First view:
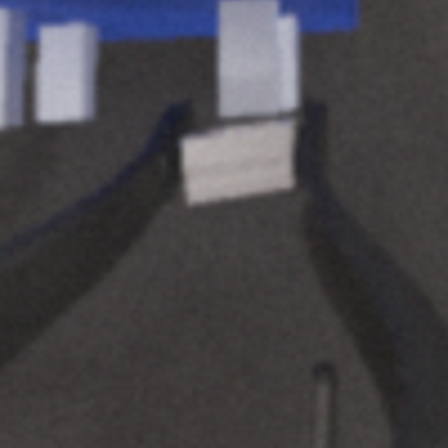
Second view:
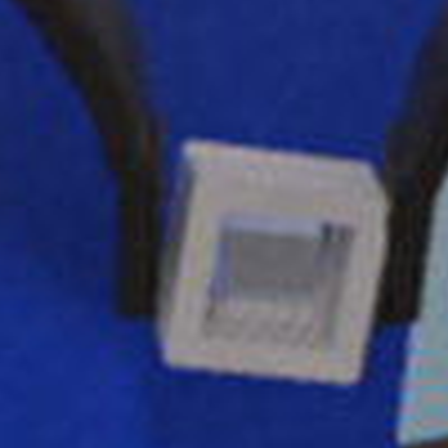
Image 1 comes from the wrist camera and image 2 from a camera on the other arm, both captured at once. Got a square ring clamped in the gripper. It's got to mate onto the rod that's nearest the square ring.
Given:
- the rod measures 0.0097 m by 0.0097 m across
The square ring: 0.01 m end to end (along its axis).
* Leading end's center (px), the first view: (240, 128)
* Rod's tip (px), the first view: (250, 114)
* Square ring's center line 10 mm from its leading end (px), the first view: (246, 185)
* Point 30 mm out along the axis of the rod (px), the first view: (252, 285)
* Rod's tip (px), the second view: (269, 278)
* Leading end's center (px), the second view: (262, 242)
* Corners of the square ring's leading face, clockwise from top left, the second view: (183, 139), (373, 164), (337, 341), (152, 321)
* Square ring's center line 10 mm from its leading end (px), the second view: (277, 280)
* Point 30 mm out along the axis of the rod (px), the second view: (289, 393)
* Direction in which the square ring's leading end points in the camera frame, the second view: [-0.18, -0.36, 0.92]
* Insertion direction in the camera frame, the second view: [-0.09, -0.32, 0.94]
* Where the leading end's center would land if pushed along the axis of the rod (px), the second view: (260, 235)
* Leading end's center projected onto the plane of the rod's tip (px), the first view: (240, 115)

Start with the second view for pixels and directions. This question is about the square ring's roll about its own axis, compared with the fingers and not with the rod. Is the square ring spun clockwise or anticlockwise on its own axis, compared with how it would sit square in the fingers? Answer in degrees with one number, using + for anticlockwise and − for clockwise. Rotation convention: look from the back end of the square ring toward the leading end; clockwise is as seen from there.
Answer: -8

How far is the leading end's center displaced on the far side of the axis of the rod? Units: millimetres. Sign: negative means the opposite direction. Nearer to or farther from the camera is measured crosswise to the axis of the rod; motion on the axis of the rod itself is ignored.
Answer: -4.6

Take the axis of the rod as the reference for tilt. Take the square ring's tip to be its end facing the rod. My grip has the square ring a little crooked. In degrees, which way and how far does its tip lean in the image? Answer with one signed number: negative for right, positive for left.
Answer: 5°

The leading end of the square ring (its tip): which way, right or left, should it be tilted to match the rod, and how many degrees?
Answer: Right, 5°

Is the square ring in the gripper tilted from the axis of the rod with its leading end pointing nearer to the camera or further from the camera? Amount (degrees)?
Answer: 3 deg nearer

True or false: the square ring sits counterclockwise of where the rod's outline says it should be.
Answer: False.

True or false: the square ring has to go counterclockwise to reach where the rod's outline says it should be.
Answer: True.

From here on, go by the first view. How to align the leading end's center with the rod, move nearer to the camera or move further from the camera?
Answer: Further

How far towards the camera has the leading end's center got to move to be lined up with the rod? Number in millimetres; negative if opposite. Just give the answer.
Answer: -4.2
